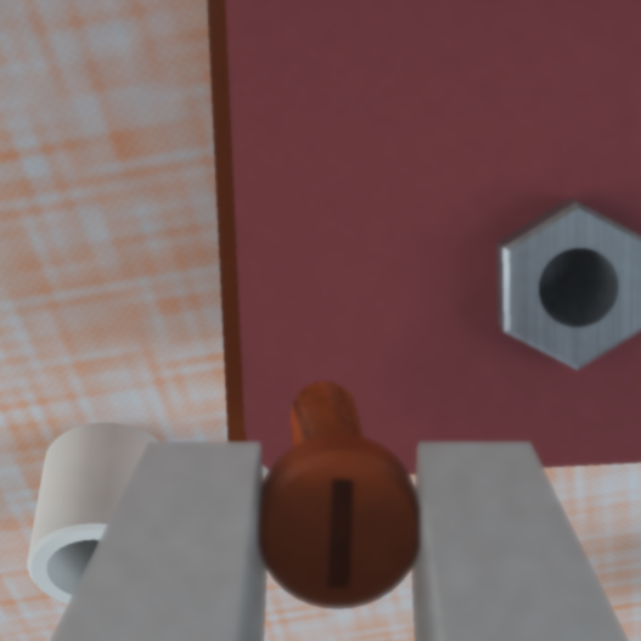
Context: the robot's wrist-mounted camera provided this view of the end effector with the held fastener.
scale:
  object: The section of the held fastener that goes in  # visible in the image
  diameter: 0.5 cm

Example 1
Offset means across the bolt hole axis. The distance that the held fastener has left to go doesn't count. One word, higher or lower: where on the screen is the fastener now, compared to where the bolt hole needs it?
lower
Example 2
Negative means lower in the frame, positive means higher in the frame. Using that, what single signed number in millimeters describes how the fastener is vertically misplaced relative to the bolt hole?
-8 mm
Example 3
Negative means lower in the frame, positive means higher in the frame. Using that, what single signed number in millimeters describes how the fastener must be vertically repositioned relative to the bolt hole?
+8 mm
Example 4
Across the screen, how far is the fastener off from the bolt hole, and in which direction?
20 mm to the left
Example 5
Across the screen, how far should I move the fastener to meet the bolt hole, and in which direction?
20 mm to the right
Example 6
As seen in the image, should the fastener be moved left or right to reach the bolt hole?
Right
